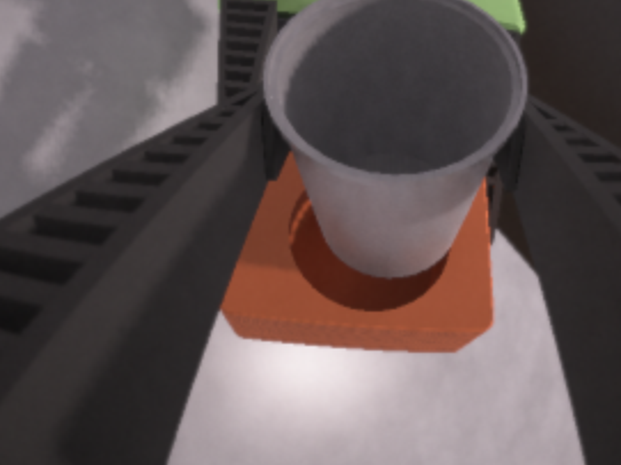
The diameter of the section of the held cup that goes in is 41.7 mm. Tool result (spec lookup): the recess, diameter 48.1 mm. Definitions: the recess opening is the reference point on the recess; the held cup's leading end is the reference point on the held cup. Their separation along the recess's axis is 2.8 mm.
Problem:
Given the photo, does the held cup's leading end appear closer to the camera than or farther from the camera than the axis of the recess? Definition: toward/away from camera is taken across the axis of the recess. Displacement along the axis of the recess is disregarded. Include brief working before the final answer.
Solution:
Leading end at x=389, y=211, recess at x=370, y=232
Gap along the axis ≈ 2.8 mm
Pushed straight in, it lands at x=388, y=215
Its miss has a component of 21.7 px farther from the camera
Scale that way ≈ 3.03 px/mm
Offset = 21.7 / 3.03 = 7.2 mm
Answer: farther
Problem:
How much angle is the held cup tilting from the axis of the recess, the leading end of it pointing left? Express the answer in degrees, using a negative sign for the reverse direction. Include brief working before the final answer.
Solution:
Leading end at x=389, y=211
50 mm back along its center line: x=394, y=106
If it were straight, that would be at x=423, y=109
The difference has a component of 29.0 px left
At about 4.68 px/mm, that's 29.0 / 4.68 = 6.2 mm
Its rear end leans asin(6.2 / 50) = 7° that way, so its leading end points right
Answer: -7
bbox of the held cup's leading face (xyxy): [319, 152, 459, 277]
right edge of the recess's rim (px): x=448, y=256
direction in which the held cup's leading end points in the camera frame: [-0.02, 0.58, 0.81]
